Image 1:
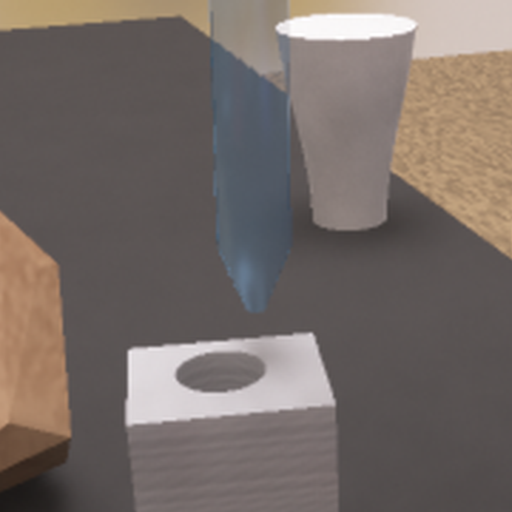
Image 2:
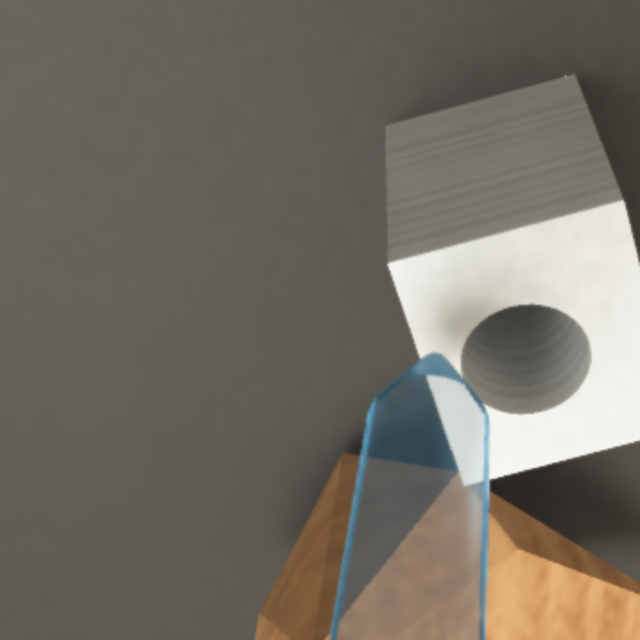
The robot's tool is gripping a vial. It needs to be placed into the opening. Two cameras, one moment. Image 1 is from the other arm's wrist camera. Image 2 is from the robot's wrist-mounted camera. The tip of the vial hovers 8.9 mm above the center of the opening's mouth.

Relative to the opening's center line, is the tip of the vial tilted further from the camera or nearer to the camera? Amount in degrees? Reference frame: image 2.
1 degree further
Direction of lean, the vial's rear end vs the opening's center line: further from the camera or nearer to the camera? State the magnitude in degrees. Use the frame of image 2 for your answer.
1 degree nearer
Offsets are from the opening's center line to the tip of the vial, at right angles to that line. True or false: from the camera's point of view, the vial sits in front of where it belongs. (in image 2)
True
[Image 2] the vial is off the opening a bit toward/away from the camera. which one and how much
toward, 7.7 mm
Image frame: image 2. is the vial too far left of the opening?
yes
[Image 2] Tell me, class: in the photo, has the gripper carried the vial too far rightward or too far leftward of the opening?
It has carried it too far leftward.
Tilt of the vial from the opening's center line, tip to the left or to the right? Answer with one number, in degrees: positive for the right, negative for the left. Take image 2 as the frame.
5
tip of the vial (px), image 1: (255, 309)
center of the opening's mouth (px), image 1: (220, 371)
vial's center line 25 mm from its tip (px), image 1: (253, 207)
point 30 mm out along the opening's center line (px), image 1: (212, 249)
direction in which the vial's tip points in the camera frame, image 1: [0.00, 0.95, 0.30]
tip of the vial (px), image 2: (434, 364)
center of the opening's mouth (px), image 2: (526, 360)
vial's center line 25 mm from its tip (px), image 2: (424, 470)
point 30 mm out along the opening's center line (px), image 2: (549, 484)
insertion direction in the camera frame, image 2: [-0.08, -0.42, 0.90]
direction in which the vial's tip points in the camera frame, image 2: [0.02, -0.41, 0.91]
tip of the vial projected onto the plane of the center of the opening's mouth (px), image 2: (432, 332)
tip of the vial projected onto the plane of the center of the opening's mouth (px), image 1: (257, 343)
